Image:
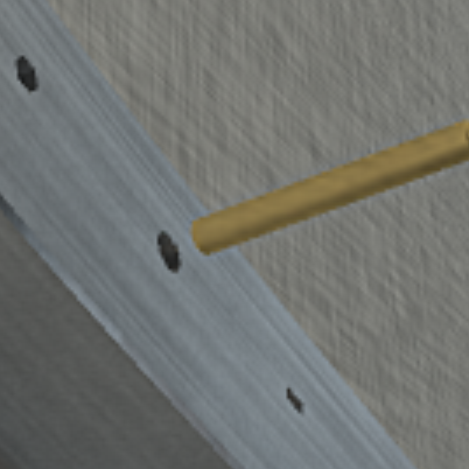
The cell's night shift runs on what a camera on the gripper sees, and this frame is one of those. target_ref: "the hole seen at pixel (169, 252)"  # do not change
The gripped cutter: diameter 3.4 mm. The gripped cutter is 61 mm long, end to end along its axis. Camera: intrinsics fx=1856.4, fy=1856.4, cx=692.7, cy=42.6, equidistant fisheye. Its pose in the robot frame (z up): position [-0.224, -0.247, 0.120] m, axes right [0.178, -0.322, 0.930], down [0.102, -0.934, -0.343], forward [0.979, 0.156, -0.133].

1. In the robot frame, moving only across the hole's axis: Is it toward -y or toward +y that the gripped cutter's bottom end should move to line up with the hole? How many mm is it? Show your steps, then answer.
Move toward the bottom of the picture ≈ 0.3 mm, along [0.15, -0.99, 0.00]
Move further from the camera ≈ 11.5 mm, along [0.99, 0.15, 0.00]
y: 0.3 × -0.99 + 11.5 × 0.15 = 1.4 mm
So: +y, 1.4 mm
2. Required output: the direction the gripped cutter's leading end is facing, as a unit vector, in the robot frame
[0.00, 0.00, -1.00]
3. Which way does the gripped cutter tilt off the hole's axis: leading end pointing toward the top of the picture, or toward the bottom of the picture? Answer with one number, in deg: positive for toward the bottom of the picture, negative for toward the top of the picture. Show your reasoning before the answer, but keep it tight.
Leading end at (198, 238)
20 mm back along its center line: (396, 166)
If it were straight, that would be at (396, 166)
The difference has a component of 0.0 px toward the bottom of the picture
At about 11.56 px/mm, that's 0.0 / 11.56 = 0.0 mm
Its rear end leans asin(0.0 / 20) = 0° that way
So: 0
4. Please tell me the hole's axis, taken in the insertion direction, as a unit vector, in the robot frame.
[0.00, 0.00, -1.00]
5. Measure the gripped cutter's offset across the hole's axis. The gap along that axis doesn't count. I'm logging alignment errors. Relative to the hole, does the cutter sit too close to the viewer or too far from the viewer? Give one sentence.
It sits too close to the viewer.
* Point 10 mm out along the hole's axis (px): (258, 219)
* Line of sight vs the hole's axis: 65°
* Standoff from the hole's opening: 8.6 mm
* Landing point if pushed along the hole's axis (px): (119, 267)
